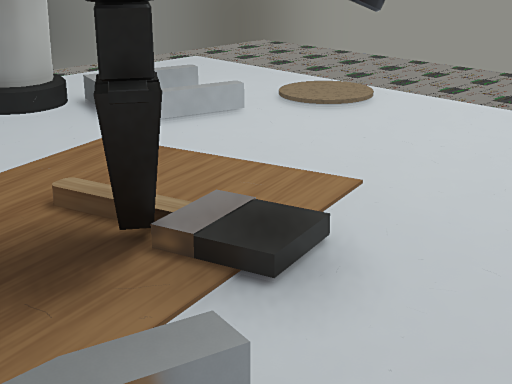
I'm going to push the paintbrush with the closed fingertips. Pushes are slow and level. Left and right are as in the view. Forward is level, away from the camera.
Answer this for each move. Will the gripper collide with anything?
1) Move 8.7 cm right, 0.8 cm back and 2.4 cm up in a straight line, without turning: Yes
